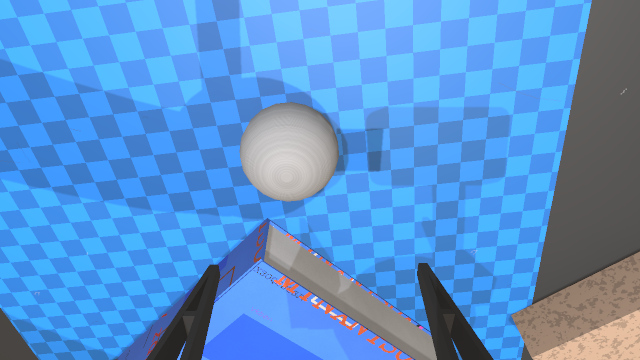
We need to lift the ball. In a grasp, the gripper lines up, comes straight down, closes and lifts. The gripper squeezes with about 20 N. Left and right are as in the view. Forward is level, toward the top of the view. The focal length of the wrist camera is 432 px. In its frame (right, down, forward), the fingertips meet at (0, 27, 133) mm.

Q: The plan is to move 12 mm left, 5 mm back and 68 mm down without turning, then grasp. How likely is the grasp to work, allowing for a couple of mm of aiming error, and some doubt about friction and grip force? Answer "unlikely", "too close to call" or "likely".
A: too close to call

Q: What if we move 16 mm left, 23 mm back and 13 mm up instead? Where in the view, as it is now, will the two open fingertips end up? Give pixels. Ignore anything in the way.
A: (168, 355) and (364, 353)

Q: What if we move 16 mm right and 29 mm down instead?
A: (279, 212) and (445, 211)

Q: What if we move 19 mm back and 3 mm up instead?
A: (224, 319) and (412, 318)

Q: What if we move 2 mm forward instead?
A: (218, 266) and (418, 264)

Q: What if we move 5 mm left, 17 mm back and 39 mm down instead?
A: (230, 232) and (381, 231)

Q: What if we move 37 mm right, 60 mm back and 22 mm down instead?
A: (332, 336) and (476, 335)

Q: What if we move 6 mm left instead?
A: (200, 270) and (398, 268)
